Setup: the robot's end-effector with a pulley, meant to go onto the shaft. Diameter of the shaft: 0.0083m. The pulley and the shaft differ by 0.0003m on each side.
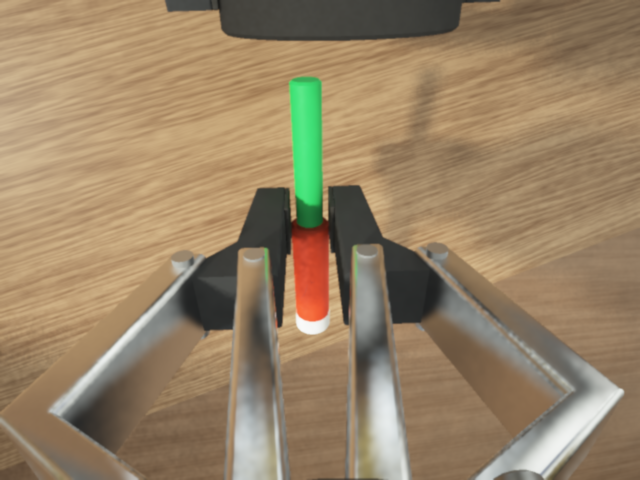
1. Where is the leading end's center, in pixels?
(338, 29)

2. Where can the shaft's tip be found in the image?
(305, 79)

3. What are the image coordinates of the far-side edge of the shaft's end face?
(305, 76)

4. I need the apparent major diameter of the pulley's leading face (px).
235 px

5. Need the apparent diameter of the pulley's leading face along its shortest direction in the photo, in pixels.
19 px

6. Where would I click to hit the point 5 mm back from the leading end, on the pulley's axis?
(338, 4)

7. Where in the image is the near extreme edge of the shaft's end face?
(304, 82)

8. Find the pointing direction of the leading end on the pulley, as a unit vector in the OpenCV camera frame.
[0.02, 0.85, 0.52]

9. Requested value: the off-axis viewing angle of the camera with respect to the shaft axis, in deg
78°

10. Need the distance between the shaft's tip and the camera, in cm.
10.9 cm

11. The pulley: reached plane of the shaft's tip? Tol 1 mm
No

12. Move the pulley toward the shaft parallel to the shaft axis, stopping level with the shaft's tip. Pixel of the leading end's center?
(338, 82)

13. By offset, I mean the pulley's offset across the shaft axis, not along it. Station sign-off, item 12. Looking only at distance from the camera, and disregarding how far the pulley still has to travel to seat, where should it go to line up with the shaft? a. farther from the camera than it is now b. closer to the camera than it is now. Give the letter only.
a

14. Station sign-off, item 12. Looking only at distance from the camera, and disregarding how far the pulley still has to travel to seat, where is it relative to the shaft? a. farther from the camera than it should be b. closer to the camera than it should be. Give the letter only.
b

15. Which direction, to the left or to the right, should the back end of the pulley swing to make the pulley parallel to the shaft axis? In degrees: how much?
0°

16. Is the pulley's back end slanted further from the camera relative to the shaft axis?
Yes

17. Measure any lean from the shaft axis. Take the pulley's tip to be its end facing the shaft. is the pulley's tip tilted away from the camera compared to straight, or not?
no

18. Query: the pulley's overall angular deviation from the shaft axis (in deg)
2°
